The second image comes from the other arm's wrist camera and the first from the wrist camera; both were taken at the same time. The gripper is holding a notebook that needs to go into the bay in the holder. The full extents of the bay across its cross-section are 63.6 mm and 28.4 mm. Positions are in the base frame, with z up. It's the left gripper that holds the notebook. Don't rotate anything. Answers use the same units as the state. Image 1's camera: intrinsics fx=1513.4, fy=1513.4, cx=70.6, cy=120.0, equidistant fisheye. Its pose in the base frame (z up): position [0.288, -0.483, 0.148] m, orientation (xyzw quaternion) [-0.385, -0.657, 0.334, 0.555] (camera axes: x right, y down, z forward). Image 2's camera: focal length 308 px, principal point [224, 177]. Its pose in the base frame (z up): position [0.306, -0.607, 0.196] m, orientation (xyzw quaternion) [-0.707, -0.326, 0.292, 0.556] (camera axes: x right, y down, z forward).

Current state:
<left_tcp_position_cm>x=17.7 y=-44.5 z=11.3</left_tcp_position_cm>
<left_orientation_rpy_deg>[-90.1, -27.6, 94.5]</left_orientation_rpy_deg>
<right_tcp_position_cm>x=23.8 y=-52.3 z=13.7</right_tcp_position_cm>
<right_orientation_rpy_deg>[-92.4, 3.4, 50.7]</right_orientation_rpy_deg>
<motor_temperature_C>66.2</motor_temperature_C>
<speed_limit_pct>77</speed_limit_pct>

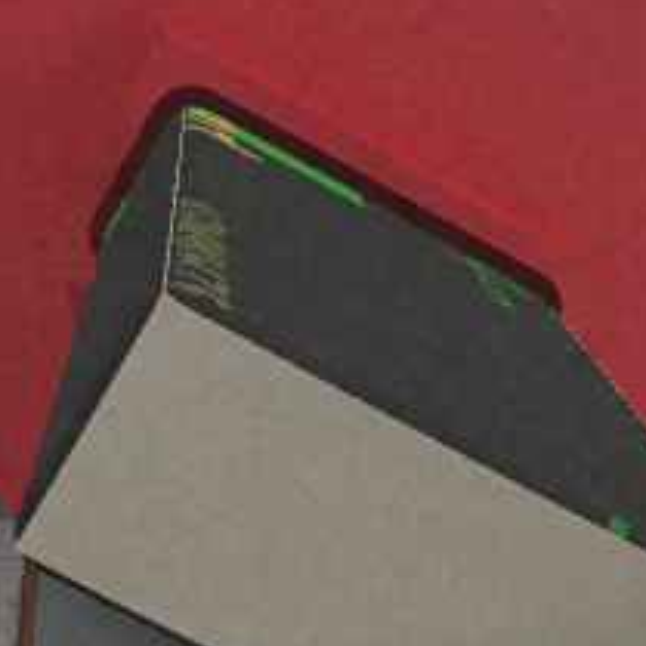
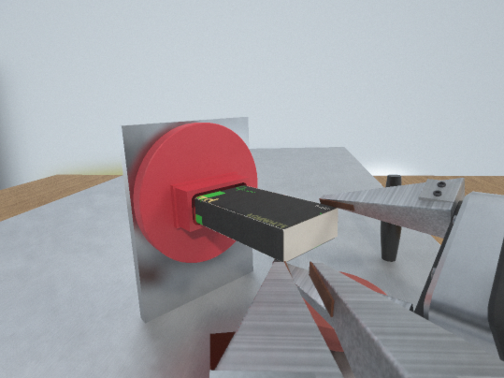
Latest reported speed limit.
77%
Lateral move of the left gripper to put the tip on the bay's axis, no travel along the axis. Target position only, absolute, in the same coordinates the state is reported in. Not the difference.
x=17.7 y=-44.5 z=11.3
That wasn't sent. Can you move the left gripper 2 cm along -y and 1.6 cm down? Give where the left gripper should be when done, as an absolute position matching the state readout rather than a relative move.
x=17.7 y=-46.5 z=9.7
